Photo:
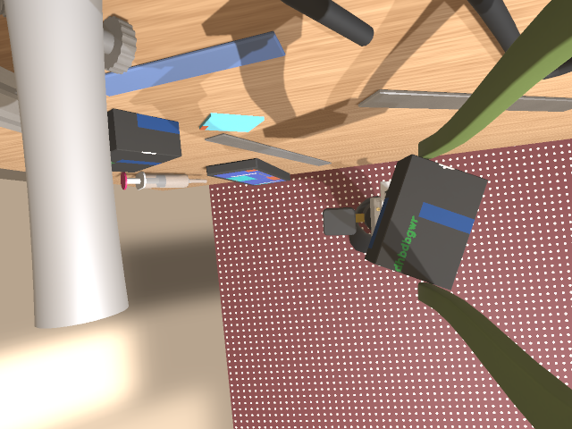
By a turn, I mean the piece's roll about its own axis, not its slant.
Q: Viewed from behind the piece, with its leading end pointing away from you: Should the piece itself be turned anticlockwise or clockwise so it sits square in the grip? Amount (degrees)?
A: 18 deg anticlockwise
